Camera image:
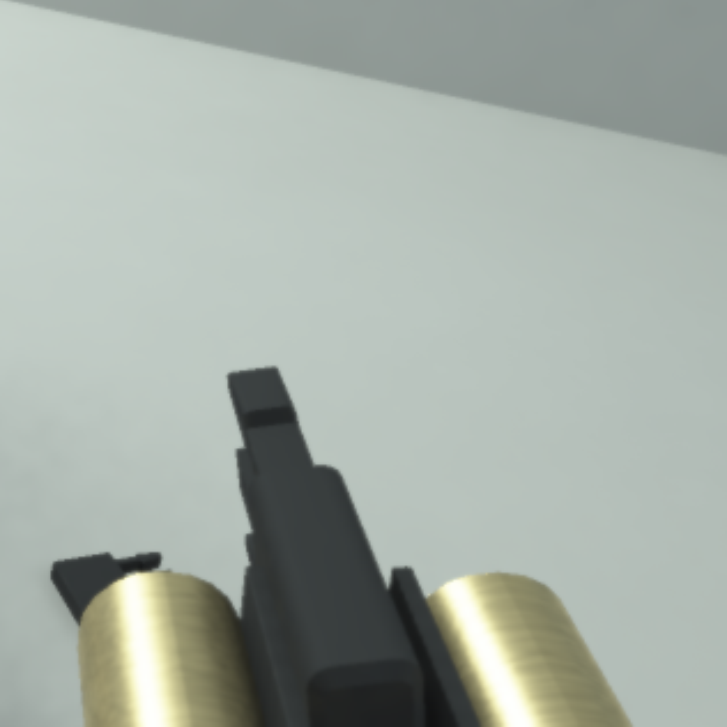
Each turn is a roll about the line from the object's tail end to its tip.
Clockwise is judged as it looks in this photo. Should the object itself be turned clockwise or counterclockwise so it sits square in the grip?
Clockwise
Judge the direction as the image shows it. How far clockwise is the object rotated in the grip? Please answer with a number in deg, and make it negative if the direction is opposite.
-10
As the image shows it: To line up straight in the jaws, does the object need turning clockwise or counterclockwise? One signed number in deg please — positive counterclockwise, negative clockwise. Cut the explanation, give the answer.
-10
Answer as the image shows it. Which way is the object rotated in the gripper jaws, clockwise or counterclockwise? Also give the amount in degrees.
10 degrees counterclockwise
